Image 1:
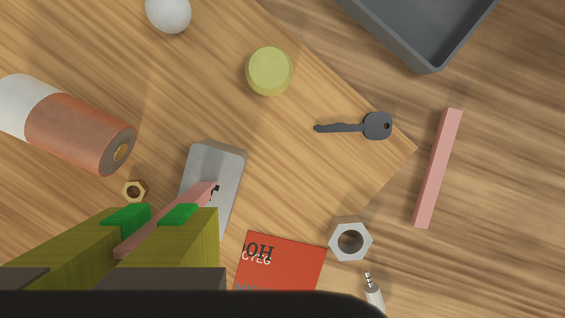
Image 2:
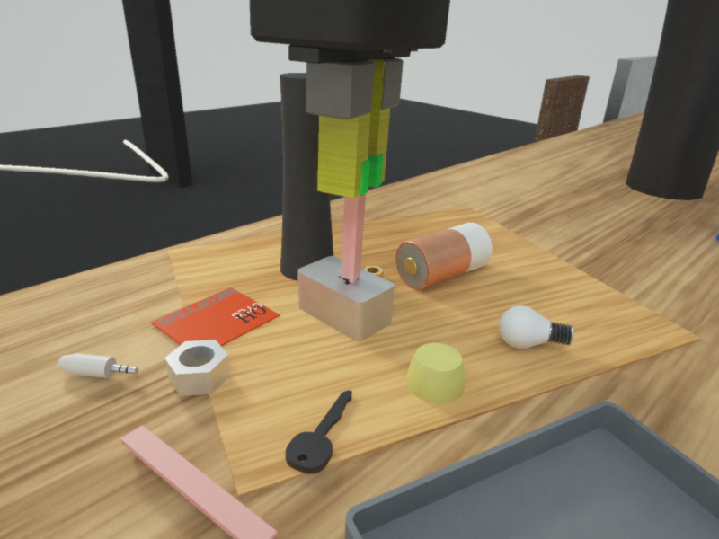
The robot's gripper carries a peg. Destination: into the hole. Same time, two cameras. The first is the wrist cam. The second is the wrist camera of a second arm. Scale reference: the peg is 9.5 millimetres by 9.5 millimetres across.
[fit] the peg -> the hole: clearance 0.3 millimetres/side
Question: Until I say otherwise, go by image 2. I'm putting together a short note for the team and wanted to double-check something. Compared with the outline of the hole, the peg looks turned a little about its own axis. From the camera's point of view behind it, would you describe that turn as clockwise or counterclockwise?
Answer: Counterclockwise

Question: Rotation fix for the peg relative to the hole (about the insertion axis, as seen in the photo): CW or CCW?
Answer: CW

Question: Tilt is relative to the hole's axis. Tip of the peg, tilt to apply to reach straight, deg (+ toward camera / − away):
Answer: -1.6°

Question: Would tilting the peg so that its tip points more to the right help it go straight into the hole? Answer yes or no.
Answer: yes

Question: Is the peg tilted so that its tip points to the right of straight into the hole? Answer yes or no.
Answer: no

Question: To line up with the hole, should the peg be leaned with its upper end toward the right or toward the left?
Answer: Its upper end should be leaned toward the left.

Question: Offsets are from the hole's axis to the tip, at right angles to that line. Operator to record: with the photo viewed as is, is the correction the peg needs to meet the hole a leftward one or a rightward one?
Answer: Leftward
